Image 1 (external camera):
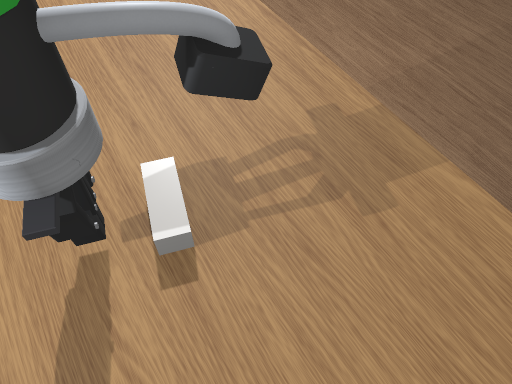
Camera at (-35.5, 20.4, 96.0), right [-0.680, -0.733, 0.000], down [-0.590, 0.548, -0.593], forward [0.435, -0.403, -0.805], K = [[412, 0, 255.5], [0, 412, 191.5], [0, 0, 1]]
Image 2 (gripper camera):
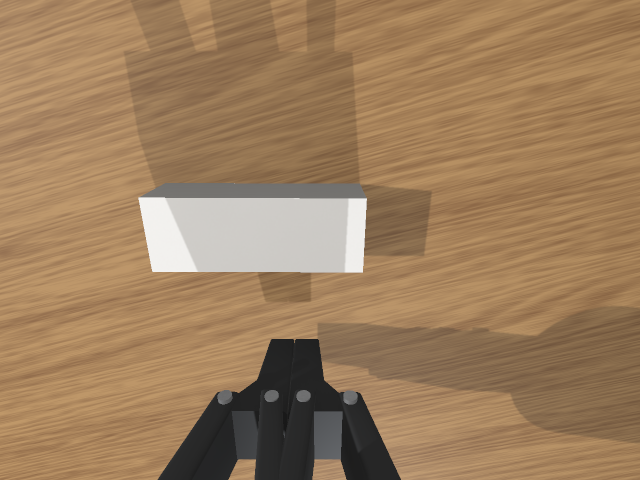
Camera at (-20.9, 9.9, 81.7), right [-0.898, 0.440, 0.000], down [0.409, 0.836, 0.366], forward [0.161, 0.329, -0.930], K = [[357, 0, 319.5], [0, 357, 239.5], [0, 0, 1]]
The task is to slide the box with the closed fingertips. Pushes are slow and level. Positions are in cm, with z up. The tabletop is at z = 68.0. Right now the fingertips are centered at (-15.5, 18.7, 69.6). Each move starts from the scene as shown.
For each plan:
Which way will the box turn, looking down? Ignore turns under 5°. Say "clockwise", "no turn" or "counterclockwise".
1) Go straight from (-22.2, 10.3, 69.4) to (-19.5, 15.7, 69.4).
clockwise
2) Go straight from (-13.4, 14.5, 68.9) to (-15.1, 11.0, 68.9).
clockwise
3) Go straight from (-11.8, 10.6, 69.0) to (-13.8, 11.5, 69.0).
no turn
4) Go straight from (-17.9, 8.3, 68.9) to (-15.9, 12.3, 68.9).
counterclockwise
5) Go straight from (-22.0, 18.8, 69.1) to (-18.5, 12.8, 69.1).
counterclockwise
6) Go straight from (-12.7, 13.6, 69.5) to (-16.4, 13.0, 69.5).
clockwise
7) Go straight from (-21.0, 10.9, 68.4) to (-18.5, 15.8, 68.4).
clockwise
